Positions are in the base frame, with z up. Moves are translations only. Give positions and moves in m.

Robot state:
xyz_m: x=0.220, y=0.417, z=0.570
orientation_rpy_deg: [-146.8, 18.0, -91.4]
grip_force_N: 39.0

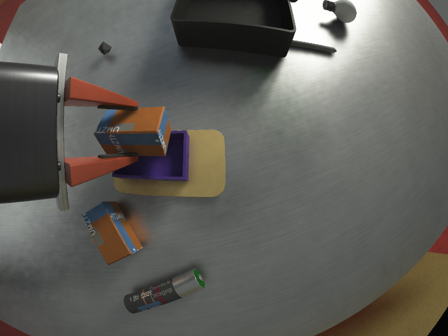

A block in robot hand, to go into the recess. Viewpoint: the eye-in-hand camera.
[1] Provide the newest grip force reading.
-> 39.0 N
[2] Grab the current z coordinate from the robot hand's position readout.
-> 0.570 m
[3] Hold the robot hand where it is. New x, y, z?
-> x=0.220, y=0.417, z=0.570
